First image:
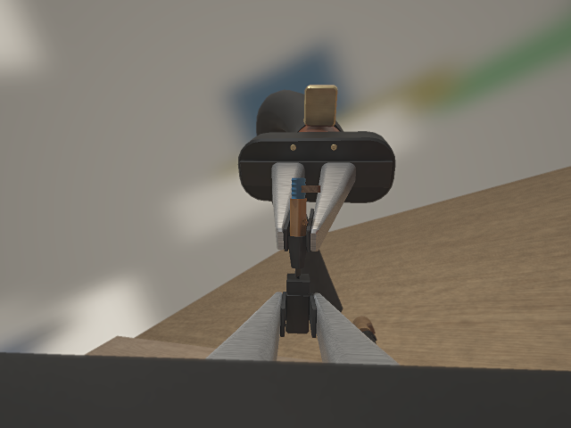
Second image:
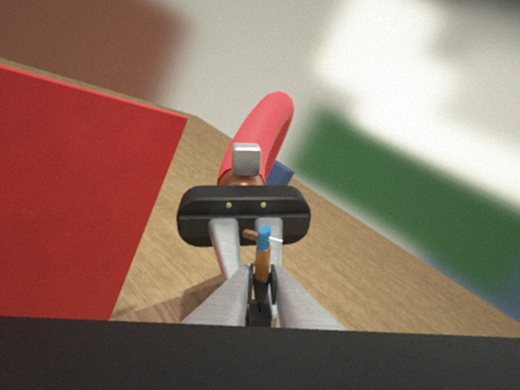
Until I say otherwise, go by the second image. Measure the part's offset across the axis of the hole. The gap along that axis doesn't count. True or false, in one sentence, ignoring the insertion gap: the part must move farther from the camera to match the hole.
False, it must not move farther from the camera.
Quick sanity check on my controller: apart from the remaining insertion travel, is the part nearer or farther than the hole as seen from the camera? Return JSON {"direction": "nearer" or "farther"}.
{"direction": "farther"}
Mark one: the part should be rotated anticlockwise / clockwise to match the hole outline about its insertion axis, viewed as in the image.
anticlockwise
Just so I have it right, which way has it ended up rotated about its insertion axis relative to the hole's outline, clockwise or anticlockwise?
Clockwise
